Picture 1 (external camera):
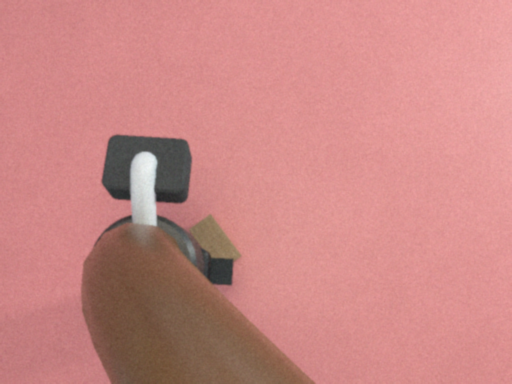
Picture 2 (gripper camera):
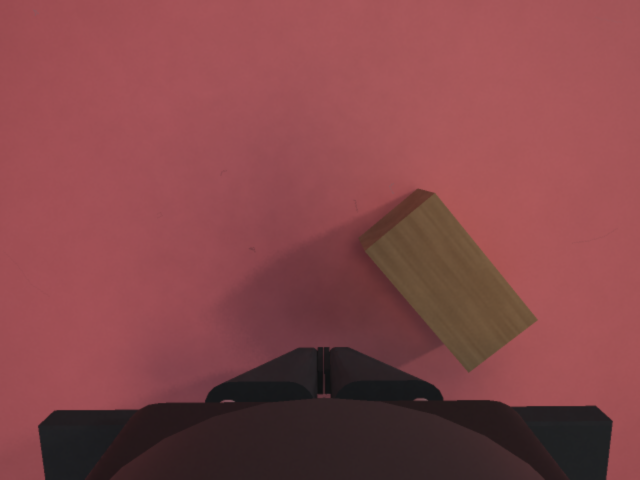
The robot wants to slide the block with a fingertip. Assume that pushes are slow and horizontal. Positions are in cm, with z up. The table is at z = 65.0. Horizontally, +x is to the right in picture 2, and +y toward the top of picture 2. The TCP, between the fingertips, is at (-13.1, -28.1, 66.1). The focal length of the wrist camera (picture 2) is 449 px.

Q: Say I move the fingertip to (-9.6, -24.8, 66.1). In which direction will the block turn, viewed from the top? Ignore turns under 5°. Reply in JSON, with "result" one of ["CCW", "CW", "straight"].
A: {"result": "CW"}

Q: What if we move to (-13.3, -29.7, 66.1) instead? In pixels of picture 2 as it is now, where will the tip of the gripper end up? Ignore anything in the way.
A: (317, 408)
